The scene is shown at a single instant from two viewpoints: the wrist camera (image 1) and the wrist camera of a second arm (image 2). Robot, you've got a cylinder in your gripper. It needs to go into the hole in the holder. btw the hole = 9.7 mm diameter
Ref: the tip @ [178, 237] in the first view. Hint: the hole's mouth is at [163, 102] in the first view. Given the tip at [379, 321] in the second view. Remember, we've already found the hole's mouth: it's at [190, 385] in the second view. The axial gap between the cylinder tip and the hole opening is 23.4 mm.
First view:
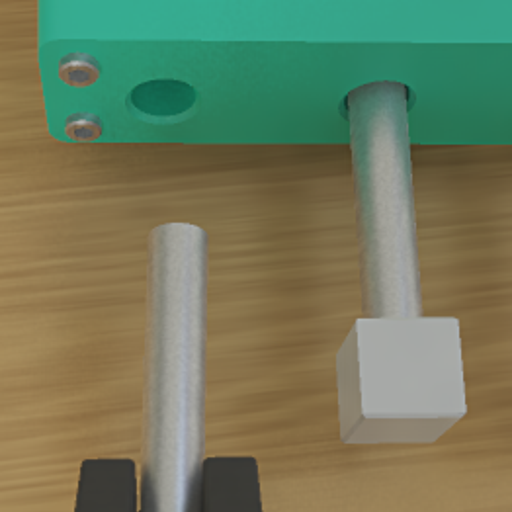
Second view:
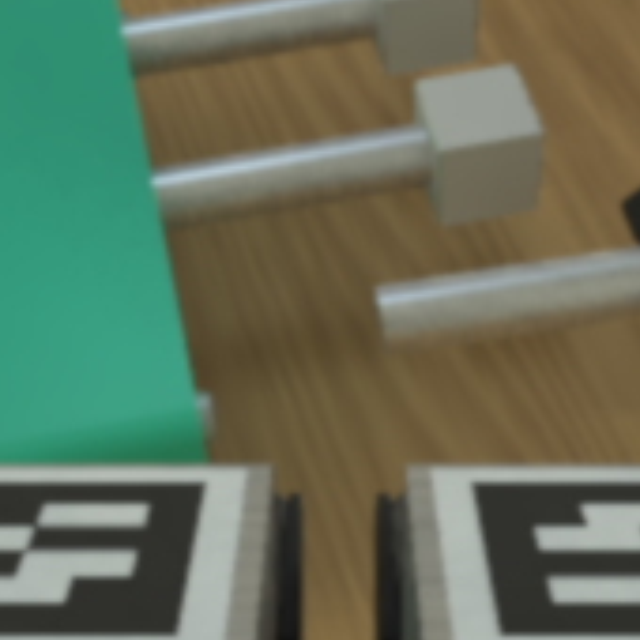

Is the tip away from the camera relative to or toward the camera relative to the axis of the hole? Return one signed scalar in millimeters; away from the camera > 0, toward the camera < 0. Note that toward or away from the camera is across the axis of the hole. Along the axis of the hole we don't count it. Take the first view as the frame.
-3.5
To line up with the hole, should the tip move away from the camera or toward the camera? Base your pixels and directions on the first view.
Away
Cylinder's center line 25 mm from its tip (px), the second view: [584, 289]
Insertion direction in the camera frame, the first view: [-0.02, -0.98, 0.21]
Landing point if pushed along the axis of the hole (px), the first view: [174, 88]
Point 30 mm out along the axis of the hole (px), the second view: [435, 339]
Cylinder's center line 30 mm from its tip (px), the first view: [173, 445]
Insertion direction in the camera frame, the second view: [-0.98, 0.18, -0.10]
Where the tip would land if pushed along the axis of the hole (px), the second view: [185, 357]
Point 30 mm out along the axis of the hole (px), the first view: [168, 292]
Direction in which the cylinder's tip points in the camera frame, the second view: [-0.99, 0.15, -0.07]
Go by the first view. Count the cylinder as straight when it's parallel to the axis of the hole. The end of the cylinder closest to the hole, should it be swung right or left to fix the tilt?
It should be swung left.
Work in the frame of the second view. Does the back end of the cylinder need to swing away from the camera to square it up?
Yes
